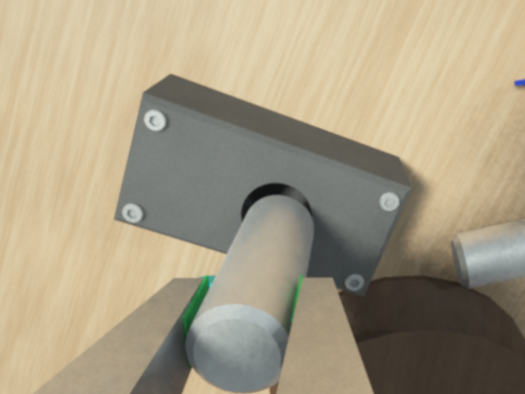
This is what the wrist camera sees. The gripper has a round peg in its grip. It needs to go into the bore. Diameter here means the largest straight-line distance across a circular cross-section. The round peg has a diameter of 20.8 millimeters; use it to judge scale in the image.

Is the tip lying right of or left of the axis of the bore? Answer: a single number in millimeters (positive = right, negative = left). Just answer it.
1

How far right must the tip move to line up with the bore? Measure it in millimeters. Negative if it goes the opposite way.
-1

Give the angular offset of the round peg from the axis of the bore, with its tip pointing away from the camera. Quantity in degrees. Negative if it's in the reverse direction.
1

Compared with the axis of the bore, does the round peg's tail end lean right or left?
left

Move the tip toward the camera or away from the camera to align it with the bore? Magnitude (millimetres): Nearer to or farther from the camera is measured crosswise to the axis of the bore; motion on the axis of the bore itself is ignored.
toward, 2 mm

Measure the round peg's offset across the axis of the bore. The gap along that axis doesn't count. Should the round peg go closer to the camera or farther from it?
Closer

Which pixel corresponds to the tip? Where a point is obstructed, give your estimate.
(280, 225)

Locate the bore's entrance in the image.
(276, 216)

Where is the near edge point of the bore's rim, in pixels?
(282, 183)

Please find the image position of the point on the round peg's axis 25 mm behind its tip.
(268, 260)

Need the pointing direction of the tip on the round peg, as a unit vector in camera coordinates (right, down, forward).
[0.00, -0.40, 0.92]

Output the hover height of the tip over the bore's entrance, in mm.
2 mm

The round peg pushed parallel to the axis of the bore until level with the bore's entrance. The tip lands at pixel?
(280, 223)
